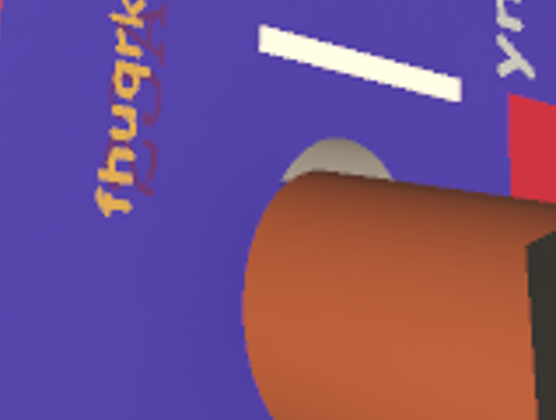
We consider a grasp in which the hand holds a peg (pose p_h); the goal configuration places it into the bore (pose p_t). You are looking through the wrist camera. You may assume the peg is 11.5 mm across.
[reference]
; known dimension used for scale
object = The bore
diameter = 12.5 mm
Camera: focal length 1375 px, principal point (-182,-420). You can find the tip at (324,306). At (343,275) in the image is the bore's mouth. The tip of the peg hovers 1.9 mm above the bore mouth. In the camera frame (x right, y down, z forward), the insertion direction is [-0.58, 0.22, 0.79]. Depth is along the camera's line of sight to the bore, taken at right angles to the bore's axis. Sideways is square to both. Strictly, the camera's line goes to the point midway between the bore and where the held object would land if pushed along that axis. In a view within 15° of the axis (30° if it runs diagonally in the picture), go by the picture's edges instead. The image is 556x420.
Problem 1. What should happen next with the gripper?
Move the peg 1.5 mm up in the image and 4.0 mm away from the camera. Then push it straight in.

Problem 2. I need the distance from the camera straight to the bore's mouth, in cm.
7.9 cm

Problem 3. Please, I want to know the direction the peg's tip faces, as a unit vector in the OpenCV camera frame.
[-0.58, 0.22, 0.79]

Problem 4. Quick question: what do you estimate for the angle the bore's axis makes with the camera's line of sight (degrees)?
55.3 degrees

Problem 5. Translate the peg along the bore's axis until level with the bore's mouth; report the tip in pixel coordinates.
(289,298)

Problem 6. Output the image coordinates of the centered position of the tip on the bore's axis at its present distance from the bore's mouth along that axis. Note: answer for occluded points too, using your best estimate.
(378,283)

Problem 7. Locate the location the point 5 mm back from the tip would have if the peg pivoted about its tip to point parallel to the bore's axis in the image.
(426,329)
